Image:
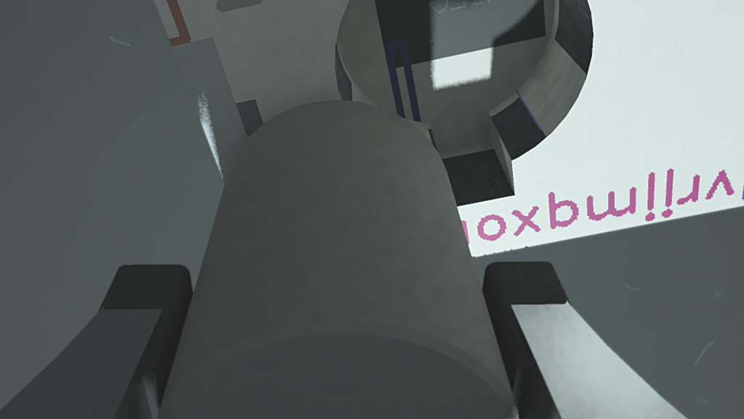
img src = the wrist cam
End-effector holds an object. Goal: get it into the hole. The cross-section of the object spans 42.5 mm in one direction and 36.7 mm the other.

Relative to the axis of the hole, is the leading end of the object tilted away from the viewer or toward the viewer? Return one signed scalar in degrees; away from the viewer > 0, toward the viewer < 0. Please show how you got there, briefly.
If it were straight, the object would be seen about 32° from end-on
It's seen about 32° from end-on
Its back end leans 32 - 32 = 0°
Answer: 0
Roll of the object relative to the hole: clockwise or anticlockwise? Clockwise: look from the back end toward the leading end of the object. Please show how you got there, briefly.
Across its leading end, its midline runs from (231, 202) to (443, 201)
Matched to the hole, that would run from (236, 222) to (442, 181)
So it's rolled about 13° clockwise
Answer: Clockwise
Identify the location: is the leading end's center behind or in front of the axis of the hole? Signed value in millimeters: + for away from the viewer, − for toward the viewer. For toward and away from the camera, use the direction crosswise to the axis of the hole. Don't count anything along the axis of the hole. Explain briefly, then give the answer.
Leading end at (338, 202), hole at (464, 61)
Gap along the axis ≈ 1.3 mm
Pushed straight in, it lands at (338, 198)
Its miss has a component of 110.1 px away from the viewer
Scale that way ≈ 5.75 px/mm
Offset = 110.1 / 5.75 = 19.1 mm
Answer: 19.1
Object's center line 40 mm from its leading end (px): (339, 391)
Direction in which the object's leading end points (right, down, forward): [-0.05, -0.54, 0.84]
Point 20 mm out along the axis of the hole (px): (491, 118)
